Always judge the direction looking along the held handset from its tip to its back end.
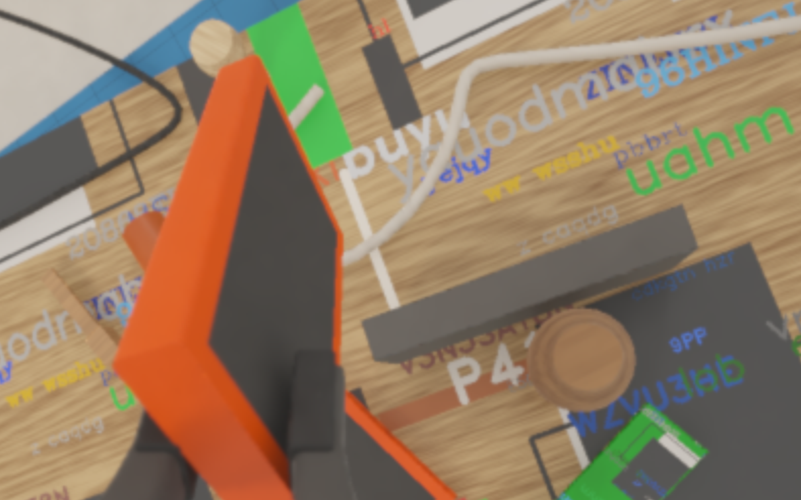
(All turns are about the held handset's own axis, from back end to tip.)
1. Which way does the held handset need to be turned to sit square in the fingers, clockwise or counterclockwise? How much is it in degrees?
Counterclockwise, 21 degrees
